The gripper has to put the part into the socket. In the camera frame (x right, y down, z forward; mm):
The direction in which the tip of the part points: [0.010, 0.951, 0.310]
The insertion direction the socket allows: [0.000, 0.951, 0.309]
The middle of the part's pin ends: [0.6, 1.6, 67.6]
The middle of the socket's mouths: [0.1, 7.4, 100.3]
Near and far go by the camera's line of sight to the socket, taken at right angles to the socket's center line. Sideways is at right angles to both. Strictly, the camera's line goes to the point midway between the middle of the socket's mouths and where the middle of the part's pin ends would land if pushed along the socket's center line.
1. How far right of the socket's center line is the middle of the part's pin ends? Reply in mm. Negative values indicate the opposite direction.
0.6

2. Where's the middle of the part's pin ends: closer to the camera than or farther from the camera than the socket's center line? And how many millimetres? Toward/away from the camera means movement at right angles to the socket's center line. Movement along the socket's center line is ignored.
29.4 mm closer

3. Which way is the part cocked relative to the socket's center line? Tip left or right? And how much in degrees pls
1 degree right
